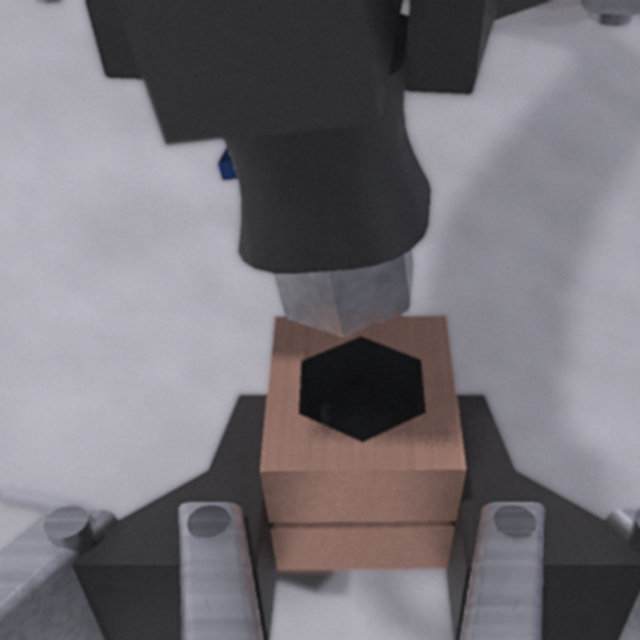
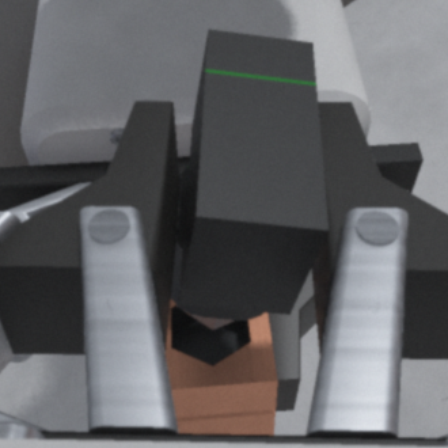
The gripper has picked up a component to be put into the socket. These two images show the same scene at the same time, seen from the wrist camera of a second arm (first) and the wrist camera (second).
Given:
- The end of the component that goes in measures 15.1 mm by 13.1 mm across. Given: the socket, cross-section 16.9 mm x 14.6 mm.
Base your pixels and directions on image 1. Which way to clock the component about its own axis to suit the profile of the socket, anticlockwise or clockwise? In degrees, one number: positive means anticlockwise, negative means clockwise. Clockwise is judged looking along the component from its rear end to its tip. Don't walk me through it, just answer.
6

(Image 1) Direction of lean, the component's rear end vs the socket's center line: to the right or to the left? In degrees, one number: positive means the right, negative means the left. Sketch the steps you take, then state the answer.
Tip at (351, 295)
20 mm back along its center line: (315, 105)
If it were straight, that would be at (349, 115)
The difference has a component of 35.1 px to the left
At about 11.63 px/mm, that's 35.1 / 11.63 = 3.0 mm
Its rear end leans asin(3.0 / 20) = 9° that way, so its tip points to the right
Answer: -9

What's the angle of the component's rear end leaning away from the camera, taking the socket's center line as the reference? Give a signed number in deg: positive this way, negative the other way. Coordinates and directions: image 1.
7

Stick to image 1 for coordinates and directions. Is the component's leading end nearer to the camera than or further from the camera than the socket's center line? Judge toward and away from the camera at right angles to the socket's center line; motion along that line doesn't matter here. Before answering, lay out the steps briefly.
Image 1: tip at (351, 295), socket at (361, 385)
Image 2: tip at (214, 291), socket at (209, 324)
Let g be the gap along the axis, d the offset away from image 1's camera, and s the offset to the right in image 1
s ≈ -1.1 mm
In image 1 it looks 9.6 mm out along the axis: 0.67 g + 0.74 d + 0.01 s = 9.6
In image 2 it looks 5.6 mm out along the axis: 0.53 g - 0.85 d - 0.01 s = 5.6
Solving: g = 12.8 mm, d = 1.4 mm
Answer: further

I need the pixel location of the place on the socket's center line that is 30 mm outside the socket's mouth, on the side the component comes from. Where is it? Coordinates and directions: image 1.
(362, 153)

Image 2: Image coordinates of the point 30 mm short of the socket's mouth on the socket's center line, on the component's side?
(204, 220)

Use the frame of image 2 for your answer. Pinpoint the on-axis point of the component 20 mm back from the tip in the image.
(231, 227)

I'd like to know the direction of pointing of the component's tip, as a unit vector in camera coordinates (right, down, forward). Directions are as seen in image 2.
[-0.14, 0.66, 0.74]

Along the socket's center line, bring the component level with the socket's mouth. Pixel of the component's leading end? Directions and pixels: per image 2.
(216, 331)

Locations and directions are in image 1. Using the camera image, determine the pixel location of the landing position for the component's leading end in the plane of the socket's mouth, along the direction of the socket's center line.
(352, 377)

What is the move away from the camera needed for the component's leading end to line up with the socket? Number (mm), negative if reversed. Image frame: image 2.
1.4

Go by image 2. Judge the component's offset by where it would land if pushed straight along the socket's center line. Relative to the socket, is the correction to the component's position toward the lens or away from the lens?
Away from the lens

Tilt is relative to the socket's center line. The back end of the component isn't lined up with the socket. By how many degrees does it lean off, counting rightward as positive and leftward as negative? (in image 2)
+9°
